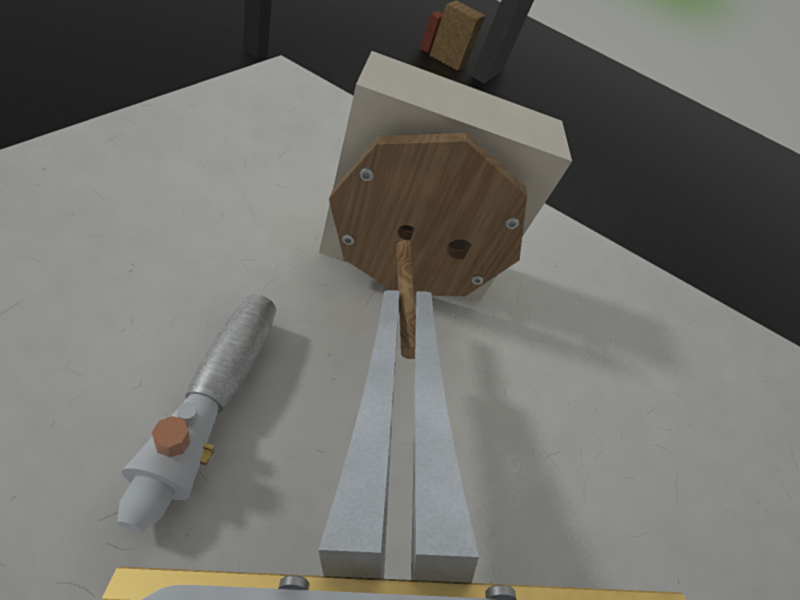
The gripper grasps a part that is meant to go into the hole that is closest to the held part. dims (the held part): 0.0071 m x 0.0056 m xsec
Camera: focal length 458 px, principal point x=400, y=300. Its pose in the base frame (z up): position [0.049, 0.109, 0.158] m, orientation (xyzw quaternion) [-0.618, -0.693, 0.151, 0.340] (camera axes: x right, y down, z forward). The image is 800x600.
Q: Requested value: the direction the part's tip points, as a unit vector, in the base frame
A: [-1.00, -0.04, 0.01]

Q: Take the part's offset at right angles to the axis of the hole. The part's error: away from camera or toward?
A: Toward the camera.

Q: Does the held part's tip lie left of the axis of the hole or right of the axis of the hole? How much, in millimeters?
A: 0 mm

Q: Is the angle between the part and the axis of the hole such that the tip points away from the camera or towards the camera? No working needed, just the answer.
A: Towards

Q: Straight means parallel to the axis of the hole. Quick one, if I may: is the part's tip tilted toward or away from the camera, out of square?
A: Toward

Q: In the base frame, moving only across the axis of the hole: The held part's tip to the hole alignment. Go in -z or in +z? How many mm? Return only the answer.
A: -z, 2 mm

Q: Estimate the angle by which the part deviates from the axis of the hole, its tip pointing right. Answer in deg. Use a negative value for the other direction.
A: -9

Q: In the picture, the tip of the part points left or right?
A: left

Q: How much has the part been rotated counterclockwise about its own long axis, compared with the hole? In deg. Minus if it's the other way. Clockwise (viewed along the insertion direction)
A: +21

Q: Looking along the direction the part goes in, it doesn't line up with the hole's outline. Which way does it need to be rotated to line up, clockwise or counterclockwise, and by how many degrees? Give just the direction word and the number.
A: clockwise 21

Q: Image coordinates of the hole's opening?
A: x=406, y=232

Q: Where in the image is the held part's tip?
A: x=405, y=246

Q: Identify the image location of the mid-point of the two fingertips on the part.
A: x=407, y=295

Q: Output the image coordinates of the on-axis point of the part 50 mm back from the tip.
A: x=411, y=351

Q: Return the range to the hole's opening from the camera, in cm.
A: 19.4 cm

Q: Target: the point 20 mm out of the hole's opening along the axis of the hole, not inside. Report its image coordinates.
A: x=401, y=264

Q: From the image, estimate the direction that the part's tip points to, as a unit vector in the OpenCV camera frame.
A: [-0.03, -0.77, 0.64]

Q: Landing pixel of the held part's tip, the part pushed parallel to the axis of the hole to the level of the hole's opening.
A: x=408, y=229

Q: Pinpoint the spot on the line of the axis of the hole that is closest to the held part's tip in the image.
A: x=403, y=249
